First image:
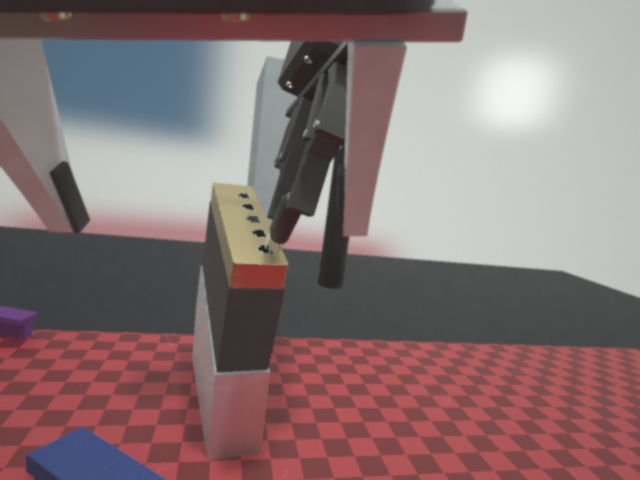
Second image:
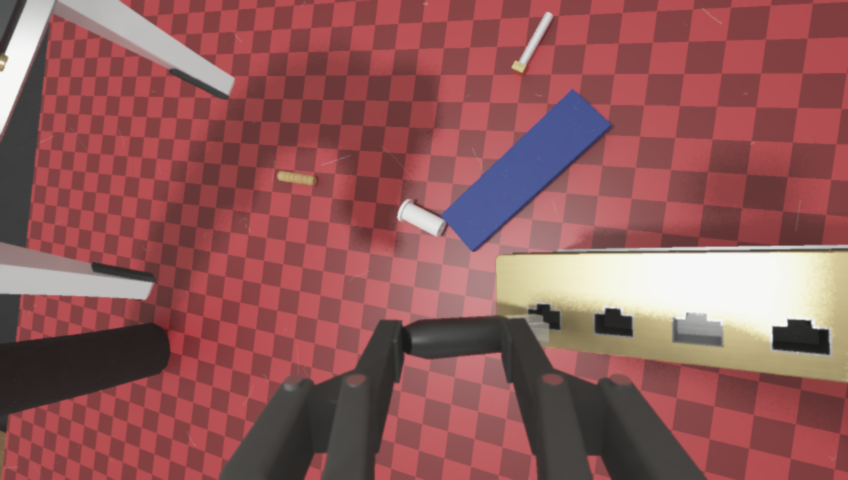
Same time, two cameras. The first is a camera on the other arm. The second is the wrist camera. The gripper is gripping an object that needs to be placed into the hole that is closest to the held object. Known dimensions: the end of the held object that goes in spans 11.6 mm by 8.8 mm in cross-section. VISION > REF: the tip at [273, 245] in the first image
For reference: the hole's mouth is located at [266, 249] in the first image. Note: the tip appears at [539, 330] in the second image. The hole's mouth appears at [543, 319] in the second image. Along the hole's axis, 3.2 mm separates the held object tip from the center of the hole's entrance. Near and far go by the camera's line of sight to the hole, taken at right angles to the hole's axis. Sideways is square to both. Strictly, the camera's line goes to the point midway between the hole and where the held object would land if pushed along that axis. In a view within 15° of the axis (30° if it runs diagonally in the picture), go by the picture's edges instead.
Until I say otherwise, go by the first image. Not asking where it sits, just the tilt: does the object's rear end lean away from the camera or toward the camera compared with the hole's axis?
Toward
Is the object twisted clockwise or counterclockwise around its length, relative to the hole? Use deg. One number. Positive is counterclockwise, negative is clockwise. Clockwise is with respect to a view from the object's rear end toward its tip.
0
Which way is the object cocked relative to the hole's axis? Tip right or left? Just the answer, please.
Left
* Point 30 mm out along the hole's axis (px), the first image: [274, 206]
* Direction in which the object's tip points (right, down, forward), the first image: [-0.32, 0.50, 0.80]
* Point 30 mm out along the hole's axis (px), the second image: [511, 332]
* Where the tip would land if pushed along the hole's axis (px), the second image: [542, 328]
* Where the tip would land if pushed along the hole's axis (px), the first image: [272, 250]
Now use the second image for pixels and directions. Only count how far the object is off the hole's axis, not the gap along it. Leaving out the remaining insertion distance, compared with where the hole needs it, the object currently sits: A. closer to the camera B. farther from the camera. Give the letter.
B
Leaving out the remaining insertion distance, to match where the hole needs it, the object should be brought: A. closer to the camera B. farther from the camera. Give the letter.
A
